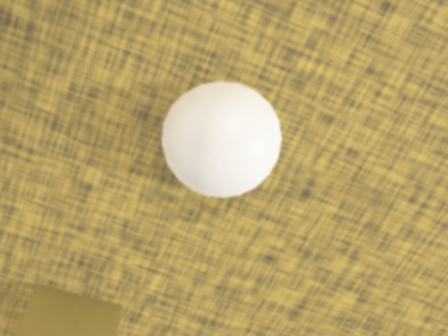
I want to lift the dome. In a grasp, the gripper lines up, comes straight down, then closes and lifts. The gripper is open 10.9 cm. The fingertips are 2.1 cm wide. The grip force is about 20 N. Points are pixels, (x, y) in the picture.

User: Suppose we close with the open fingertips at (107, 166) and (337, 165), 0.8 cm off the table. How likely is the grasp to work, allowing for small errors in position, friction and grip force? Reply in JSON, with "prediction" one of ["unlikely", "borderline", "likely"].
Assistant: {"prediction": "likely"}
